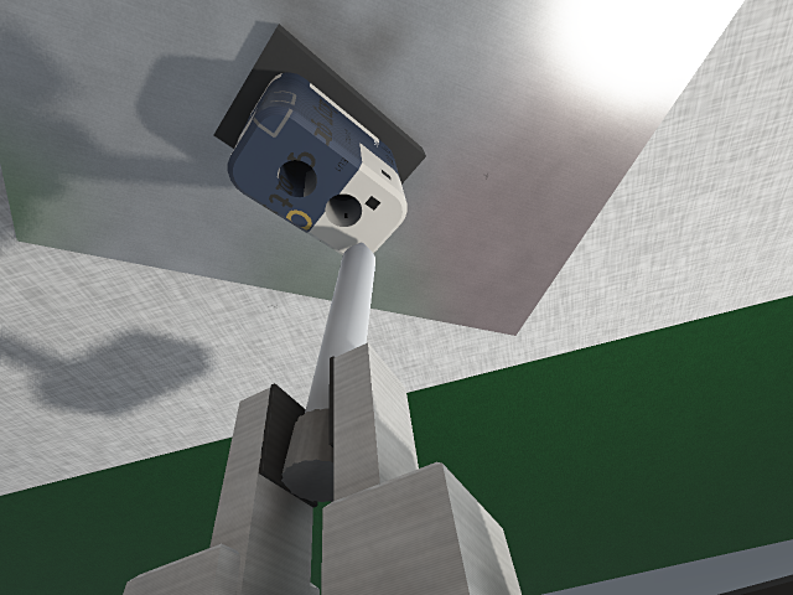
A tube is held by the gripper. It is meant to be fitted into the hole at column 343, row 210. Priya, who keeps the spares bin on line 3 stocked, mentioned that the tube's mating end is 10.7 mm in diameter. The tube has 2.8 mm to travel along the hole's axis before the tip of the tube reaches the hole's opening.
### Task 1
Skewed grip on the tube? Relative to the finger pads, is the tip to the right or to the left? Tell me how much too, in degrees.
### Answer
Right, 5°
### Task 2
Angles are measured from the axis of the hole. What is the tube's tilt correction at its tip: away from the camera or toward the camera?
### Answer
The tip needs 4° toward the camera.
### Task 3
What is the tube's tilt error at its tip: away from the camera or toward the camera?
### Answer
The tip is off by 4° away from the camera.
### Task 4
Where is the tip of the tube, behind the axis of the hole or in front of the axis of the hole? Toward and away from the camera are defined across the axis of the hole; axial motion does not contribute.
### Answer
Behind
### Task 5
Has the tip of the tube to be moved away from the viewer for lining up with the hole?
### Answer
No
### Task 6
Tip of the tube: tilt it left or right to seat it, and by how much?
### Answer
Left by 8°
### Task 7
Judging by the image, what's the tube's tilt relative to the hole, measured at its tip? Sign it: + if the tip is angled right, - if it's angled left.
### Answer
8°
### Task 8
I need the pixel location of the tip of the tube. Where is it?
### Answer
(361,246)
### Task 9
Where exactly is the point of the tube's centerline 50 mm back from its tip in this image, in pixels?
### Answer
(344,343)
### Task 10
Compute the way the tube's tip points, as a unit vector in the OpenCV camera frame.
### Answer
[0.01, -0.60, 0.80]
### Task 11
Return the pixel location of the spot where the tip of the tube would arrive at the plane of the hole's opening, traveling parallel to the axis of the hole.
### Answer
(361,241)
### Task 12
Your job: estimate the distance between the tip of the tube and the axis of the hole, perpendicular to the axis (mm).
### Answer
13 mm
